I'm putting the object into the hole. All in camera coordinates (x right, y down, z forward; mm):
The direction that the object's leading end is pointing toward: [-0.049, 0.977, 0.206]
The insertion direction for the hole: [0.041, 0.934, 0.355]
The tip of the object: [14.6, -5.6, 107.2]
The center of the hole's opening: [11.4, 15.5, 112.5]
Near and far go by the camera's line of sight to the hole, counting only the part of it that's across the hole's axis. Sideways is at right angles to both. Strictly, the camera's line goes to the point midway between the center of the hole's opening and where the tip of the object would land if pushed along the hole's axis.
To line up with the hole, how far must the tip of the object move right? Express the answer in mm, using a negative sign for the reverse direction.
-3.8
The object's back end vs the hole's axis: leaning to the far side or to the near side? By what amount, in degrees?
9.4° to the far side
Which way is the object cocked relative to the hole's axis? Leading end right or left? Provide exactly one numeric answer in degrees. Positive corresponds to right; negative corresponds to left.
-4.1
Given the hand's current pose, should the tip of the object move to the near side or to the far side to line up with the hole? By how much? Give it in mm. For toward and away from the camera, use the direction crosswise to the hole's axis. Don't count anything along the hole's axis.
2.9 mm to the near side
